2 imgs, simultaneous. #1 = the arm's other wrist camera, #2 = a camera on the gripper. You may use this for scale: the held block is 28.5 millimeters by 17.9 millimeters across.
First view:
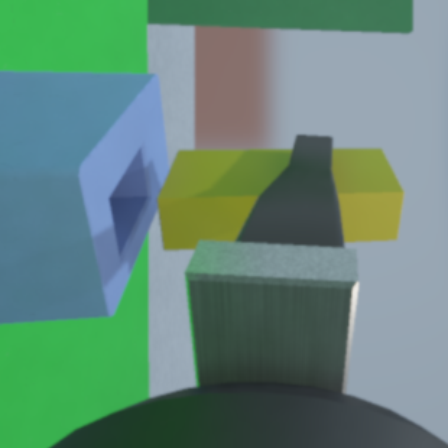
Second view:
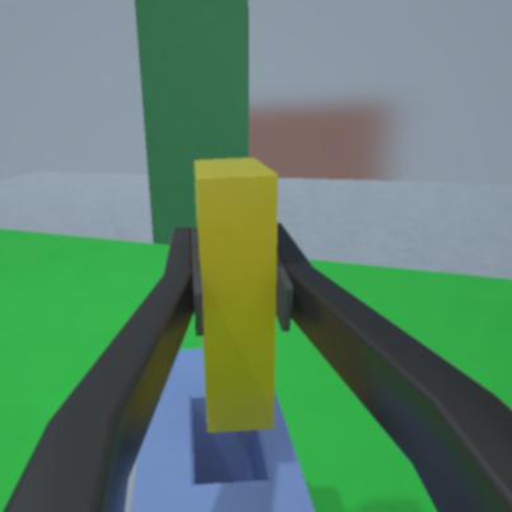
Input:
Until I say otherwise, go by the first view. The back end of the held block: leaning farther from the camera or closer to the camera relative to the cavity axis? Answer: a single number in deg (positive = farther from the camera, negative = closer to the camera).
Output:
0.0

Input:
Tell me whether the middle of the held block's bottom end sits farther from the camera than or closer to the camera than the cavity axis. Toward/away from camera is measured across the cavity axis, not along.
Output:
farther
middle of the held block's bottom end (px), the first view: x=170, y=196
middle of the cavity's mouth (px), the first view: x=133, y=197
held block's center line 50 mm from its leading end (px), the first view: x=331, y=192
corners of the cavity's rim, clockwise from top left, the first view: x=143, y=144, x=150, y=196, x=121, y=260, x=110, y=199
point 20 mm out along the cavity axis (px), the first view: x=204, y=195
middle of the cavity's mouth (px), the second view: x=225, y=431
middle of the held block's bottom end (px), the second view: x=234, y=392
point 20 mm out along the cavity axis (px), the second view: x=223, y=374
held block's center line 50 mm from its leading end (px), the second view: x=231, y=238
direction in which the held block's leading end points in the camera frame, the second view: [0.04, 0.96, 0.26]
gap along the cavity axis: 8.9 mm
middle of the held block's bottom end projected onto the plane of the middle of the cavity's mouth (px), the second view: x=234, y=416
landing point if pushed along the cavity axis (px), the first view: x=140, y=197

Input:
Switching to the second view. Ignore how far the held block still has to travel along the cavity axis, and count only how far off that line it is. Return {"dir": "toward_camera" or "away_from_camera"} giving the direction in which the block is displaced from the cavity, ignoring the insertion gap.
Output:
{"dir": "away_from_camera"}
